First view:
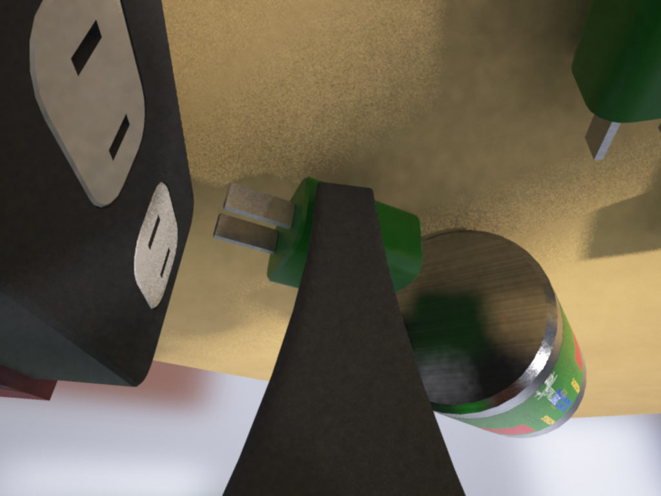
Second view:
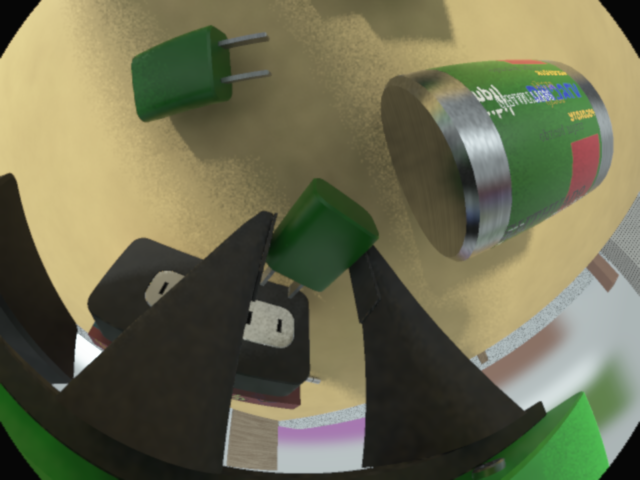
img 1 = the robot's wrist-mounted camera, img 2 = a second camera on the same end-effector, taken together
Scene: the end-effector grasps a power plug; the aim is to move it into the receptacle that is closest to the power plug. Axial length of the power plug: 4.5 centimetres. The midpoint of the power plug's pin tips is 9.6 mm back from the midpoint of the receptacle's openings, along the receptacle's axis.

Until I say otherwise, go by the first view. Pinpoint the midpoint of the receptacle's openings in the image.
(160, 248)
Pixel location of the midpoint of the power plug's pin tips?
(220, 211)
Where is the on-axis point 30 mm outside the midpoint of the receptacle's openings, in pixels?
(307, 269)
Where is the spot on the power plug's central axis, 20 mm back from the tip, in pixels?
(303, 236)
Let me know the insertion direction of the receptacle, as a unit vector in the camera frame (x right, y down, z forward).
[-0.98, -0.15, -0.16]
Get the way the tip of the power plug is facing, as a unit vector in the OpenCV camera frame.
[-0.91, -0.27, -0.32]
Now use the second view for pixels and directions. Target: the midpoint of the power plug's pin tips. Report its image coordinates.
(276, 286)
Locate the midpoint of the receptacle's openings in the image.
(264, 321)
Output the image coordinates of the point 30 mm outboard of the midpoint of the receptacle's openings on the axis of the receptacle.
(288, 271)
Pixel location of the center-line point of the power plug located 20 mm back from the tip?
(303, 256)
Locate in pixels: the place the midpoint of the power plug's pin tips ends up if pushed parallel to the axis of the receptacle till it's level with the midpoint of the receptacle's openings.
(270, 300)
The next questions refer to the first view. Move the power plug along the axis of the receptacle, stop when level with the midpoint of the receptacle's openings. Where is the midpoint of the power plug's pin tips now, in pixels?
(176, 203)
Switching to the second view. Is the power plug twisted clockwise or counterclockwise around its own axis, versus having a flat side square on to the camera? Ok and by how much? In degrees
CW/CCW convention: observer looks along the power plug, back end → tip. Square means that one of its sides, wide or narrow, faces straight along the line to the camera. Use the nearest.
23° counterclockwise
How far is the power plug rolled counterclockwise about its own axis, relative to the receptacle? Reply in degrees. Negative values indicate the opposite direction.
-1
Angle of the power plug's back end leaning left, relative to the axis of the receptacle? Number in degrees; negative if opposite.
-12
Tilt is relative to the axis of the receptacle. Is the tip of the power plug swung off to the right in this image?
No.
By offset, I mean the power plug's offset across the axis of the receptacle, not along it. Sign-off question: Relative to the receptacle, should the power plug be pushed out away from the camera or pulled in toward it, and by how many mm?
In toward the camera, 11.8 mm
